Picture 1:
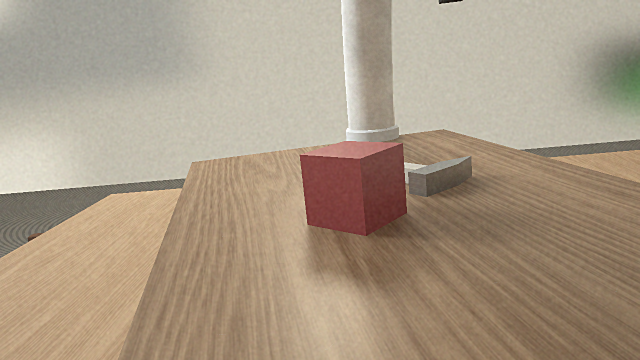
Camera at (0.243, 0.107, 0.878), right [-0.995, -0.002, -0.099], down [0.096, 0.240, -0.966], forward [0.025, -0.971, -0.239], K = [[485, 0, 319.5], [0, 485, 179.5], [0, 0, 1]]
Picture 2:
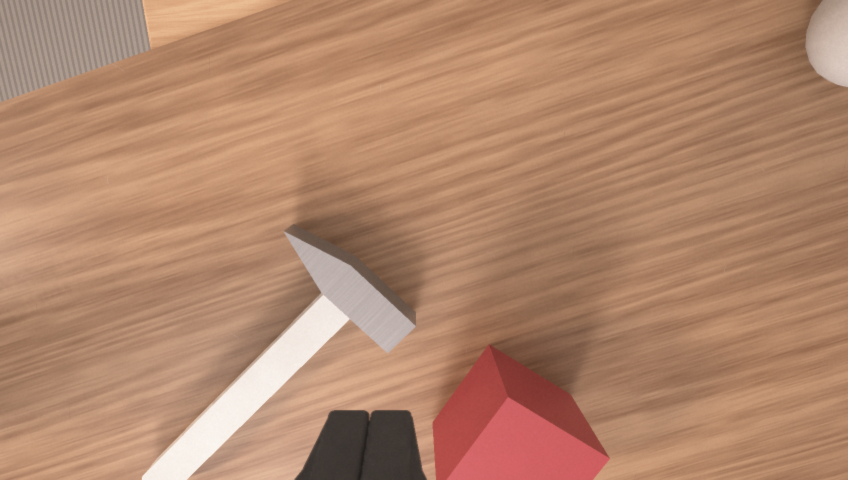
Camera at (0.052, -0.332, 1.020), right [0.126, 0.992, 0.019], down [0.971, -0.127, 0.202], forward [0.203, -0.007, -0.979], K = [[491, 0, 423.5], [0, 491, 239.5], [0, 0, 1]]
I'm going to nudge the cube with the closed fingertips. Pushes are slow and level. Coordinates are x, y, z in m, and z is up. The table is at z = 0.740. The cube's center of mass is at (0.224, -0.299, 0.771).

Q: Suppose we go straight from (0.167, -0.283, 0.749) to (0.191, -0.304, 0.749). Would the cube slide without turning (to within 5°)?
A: No
